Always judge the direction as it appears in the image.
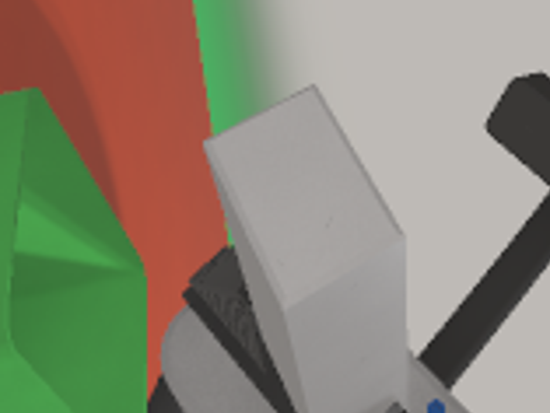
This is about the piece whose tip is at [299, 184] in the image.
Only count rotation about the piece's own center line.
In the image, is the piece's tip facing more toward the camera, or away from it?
Toward

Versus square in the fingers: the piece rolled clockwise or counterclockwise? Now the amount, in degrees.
Clockwise, 15 deg
